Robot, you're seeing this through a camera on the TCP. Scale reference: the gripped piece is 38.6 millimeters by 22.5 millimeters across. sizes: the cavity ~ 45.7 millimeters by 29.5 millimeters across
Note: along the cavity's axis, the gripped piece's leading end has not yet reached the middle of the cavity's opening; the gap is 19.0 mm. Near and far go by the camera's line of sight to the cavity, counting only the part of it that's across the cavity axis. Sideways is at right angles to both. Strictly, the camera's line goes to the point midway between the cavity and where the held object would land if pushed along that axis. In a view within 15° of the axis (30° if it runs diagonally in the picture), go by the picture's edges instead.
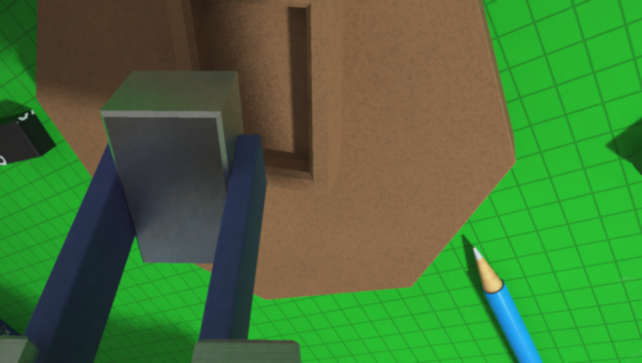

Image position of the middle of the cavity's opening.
(251, 94)

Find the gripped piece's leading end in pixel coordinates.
(199, 146)

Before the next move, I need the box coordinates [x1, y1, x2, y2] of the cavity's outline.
[186, 0, 308, 175]

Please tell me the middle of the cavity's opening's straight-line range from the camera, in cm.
13.3 cm

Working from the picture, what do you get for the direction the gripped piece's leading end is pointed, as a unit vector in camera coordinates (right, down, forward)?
[0.02, -0.57, 0.82]

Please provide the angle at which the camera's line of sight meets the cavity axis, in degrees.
34.1

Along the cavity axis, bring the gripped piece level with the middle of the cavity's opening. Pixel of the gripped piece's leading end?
(231, 110)

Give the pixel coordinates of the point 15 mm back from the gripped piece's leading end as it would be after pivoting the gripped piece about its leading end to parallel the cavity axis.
(166, 180)

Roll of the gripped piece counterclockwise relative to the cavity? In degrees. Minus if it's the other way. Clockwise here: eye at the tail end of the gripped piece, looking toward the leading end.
0.0

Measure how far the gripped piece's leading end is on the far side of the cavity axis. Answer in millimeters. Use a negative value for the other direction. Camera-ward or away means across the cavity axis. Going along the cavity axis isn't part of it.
+8.3

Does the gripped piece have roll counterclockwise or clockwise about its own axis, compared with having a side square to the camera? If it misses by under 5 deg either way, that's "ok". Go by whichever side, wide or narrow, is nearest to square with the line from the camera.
counterclockwise

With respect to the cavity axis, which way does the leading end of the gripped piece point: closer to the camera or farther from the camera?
farther

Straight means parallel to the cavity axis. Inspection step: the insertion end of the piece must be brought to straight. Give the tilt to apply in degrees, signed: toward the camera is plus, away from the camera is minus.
9.7°

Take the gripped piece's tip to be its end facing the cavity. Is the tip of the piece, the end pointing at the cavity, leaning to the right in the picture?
No

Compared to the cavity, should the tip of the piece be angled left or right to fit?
Right.
